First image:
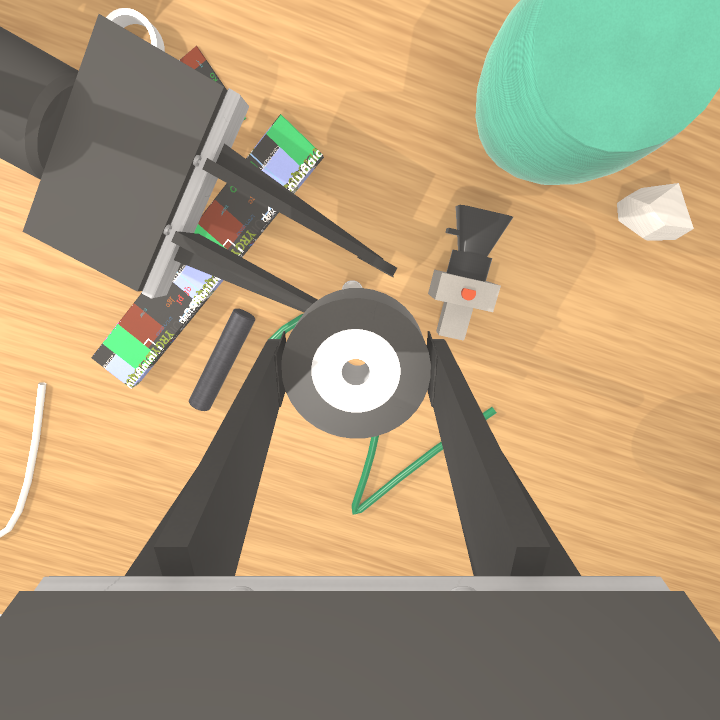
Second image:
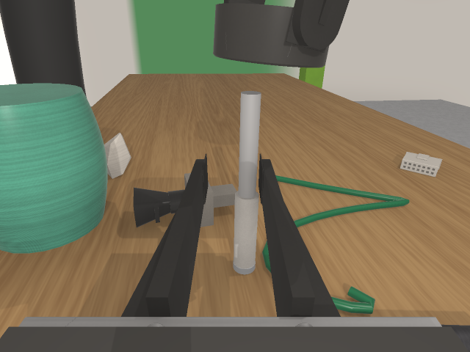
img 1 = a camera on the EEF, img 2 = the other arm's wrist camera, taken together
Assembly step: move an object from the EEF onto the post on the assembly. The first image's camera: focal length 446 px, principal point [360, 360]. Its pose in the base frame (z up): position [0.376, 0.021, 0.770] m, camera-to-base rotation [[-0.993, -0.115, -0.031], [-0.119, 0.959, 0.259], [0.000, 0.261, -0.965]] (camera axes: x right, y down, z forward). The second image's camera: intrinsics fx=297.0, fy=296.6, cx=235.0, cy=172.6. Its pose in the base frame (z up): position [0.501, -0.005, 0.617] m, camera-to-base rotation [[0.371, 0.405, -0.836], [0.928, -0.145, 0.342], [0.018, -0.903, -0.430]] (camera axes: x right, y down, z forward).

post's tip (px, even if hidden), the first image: [348, 319]
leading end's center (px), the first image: [357, 353]
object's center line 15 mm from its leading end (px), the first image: [356, 367]
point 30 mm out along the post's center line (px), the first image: [345, 334]
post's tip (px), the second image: [250, 92]
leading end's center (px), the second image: [268, 60]
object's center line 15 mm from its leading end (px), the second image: [272, 24]
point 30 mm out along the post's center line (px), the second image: [253, 17]
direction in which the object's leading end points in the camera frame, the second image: [-0.09, 0.90, 0.42]
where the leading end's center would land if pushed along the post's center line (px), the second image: [266, 89]
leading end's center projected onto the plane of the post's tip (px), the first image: [357, 345]

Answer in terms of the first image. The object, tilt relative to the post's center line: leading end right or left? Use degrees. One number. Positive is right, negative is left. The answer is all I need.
1

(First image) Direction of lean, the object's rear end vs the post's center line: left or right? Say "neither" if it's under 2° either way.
neither

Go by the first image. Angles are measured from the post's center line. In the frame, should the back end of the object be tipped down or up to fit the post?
up

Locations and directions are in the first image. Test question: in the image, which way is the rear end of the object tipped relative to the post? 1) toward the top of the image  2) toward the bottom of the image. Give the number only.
2

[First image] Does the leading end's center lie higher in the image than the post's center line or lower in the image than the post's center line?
lower

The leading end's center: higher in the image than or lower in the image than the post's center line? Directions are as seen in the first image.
lower

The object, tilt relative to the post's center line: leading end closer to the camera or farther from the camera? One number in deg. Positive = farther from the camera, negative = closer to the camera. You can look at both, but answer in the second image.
-1

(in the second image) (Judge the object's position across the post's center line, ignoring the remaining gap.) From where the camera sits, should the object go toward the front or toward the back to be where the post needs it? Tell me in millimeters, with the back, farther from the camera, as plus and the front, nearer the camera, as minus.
-9 mm
